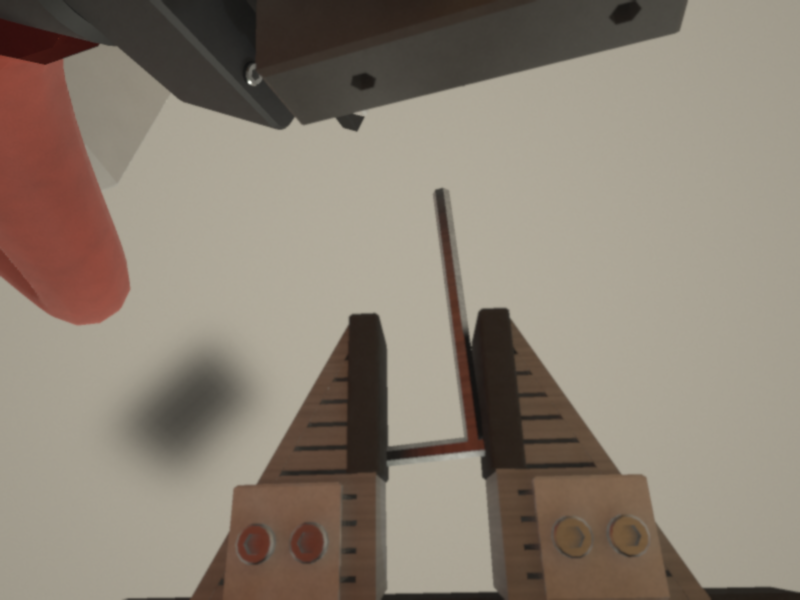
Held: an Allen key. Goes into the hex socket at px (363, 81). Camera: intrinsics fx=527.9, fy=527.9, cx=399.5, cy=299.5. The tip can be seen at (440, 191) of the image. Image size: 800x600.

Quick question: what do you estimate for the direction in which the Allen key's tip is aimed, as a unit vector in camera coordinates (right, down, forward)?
[-0.09, -0.94, 0.33]
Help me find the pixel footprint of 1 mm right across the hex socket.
6.3
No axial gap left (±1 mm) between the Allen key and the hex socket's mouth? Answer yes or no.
no
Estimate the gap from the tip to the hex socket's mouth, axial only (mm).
4.3 mm
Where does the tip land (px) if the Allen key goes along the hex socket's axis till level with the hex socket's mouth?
(439, 173)
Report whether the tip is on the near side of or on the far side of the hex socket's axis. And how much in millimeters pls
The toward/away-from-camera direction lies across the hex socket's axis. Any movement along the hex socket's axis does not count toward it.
far side, 31.0 mm
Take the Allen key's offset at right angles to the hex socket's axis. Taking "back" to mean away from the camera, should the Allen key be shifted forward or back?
forward
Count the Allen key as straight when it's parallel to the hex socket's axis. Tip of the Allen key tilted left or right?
Left
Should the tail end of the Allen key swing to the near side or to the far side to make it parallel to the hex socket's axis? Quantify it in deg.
far side, 3 degrees
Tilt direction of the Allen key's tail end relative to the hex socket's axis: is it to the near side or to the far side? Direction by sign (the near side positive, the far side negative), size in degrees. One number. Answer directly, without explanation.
3
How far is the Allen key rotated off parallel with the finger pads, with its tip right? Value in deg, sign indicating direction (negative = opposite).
-4
